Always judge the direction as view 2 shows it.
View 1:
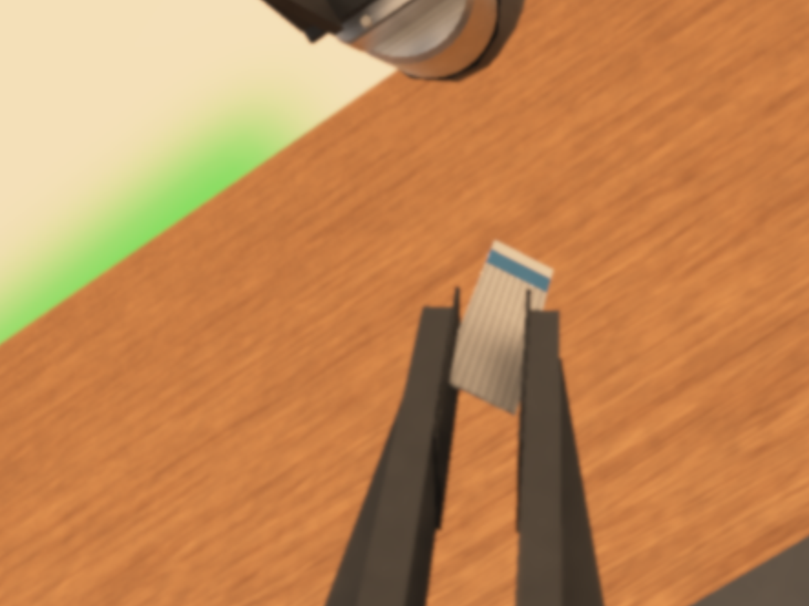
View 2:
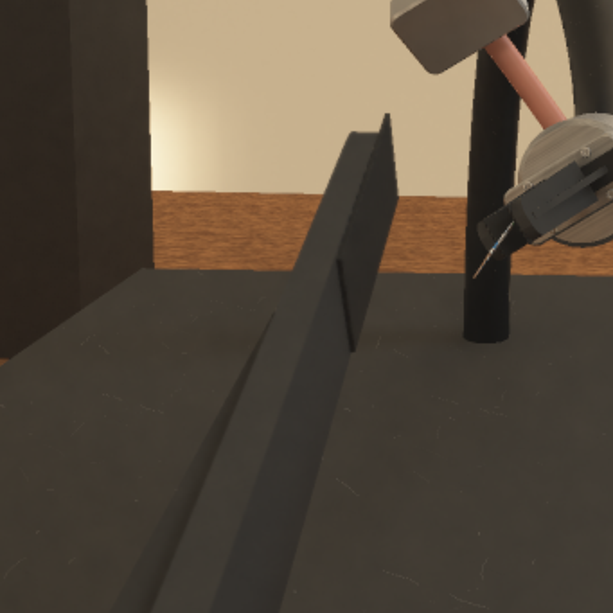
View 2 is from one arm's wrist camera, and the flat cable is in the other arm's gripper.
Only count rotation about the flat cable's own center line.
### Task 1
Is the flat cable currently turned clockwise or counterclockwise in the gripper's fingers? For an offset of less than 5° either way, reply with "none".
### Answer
counterclockwise
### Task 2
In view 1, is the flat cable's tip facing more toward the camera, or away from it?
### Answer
away
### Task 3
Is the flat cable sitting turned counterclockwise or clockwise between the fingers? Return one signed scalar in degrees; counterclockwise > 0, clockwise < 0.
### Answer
25
